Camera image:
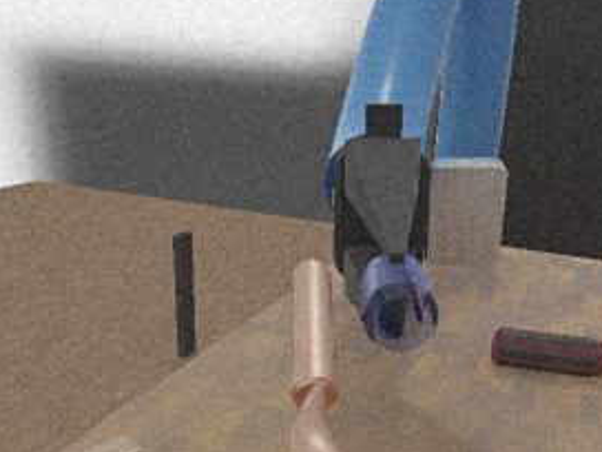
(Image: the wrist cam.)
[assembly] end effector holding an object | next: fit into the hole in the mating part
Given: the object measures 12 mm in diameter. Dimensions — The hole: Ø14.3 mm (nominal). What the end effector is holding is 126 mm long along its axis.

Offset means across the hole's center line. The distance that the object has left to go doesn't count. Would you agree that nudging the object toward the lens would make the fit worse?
Yes

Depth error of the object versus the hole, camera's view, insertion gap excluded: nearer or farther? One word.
nearer

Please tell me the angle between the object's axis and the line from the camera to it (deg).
32°

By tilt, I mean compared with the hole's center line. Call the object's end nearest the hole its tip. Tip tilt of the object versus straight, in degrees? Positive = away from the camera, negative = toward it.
-15°

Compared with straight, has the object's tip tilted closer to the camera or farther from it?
Closer to the camera.

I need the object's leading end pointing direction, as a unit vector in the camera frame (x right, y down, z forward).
[-0.02, -0.67, 0.74]

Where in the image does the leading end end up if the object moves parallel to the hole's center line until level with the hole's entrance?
[312, 273]

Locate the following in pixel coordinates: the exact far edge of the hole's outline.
[400, 338]

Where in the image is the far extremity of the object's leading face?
[312, 288]

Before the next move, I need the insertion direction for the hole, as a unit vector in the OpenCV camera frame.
[0.05, -0.46, 0.89]

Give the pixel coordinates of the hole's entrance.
[400, 318]

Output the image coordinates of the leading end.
[311, 275]

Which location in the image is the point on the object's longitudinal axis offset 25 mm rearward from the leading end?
[312, 322]

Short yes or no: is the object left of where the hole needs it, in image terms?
Yes

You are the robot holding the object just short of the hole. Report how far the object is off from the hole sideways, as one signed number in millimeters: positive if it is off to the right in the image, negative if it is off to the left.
-28.0 mm

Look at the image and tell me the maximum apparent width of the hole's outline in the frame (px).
44 px

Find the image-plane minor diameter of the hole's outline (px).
41 px

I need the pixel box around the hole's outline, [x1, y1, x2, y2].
[378, 297, 422, 338]

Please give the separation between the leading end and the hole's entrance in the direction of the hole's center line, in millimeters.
2.4 mm

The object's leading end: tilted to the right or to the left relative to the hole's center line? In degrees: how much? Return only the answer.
Left, 3°

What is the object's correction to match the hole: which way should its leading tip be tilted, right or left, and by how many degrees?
Right, 3 degrees
